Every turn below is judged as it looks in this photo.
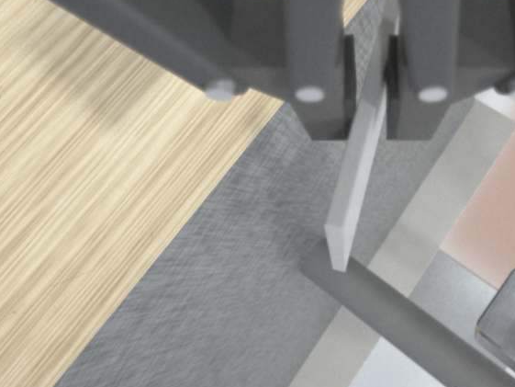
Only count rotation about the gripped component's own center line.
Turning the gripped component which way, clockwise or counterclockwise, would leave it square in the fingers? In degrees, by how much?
counterclockwise, 13°

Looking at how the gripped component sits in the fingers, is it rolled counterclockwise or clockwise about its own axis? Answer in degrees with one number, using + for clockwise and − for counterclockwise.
13
